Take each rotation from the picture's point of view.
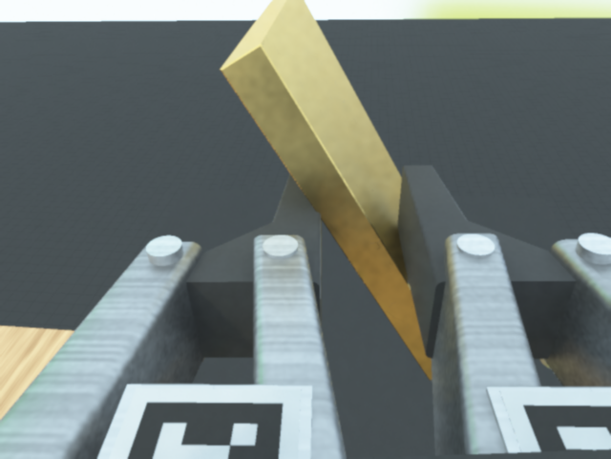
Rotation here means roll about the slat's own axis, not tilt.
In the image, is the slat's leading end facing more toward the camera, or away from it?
Away
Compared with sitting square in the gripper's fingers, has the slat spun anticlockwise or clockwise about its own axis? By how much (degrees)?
Anticlockwise, 29°
